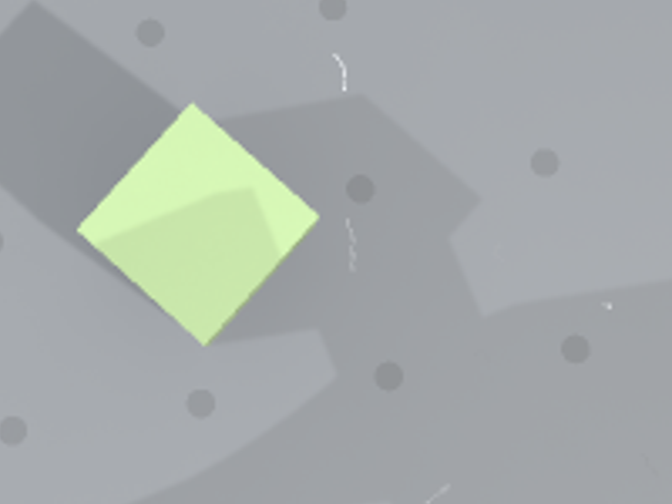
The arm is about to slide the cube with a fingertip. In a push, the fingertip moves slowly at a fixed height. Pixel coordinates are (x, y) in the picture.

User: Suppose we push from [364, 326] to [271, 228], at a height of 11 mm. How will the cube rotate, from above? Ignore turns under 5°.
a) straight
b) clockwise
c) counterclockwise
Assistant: c
